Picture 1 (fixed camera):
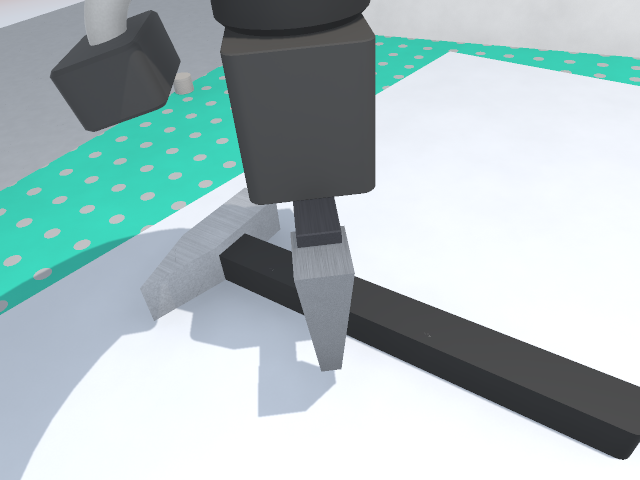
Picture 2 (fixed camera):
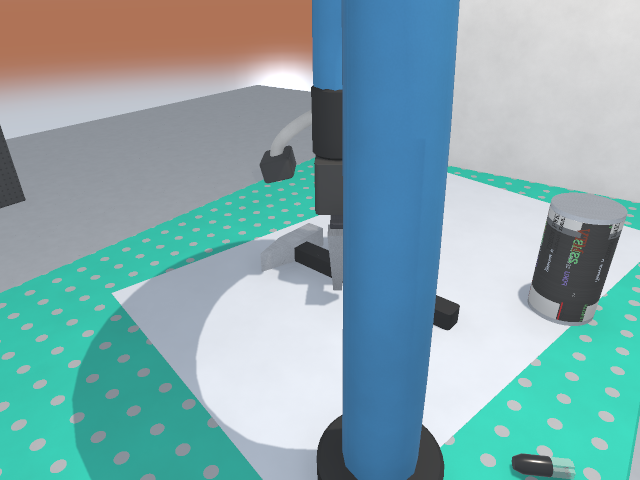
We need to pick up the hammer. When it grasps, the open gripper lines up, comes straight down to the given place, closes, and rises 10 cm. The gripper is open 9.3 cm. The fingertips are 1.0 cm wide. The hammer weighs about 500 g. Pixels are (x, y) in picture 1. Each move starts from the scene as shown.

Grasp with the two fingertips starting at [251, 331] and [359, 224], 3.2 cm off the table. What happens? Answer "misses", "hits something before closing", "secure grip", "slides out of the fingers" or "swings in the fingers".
misses

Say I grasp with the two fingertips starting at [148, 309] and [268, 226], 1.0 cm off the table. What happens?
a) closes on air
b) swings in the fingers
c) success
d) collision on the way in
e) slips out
d
